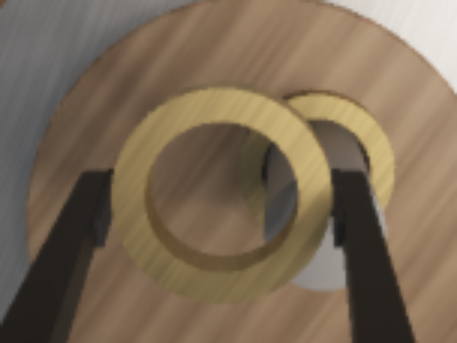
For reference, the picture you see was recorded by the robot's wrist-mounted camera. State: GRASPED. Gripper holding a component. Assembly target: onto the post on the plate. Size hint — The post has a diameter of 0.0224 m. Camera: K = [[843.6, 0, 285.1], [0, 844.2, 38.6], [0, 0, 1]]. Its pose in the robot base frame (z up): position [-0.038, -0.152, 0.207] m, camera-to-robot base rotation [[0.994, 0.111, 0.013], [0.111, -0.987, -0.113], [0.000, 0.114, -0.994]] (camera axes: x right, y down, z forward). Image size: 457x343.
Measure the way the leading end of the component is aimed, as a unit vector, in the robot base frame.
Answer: [-0.01, -0.01, -1.00]
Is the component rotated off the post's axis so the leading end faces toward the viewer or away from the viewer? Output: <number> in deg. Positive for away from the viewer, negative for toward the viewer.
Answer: 0.6
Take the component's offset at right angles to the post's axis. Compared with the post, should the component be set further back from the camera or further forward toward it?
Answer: Further back
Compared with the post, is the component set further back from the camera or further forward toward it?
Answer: Further forward
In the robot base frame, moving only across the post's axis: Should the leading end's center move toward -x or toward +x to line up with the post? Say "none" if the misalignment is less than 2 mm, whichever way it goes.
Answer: +x
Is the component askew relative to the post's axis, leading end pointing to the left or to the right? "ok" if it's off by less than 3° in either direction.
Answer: ok
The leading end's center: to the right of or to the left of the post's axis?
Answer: left
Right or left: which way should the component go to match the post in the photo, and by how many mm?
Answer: Right, 17.9 mm
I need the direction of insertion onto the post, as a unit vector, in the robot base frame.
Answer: [0.00, 0.00, -1.00]
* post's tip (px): (324, 232)
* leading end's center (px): (224, 184)
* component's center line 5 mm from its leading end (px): (222, 193)
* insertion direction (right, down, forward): [0.00, -0.11, 0.99]
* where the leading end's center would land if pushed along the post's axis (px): (227, 172)
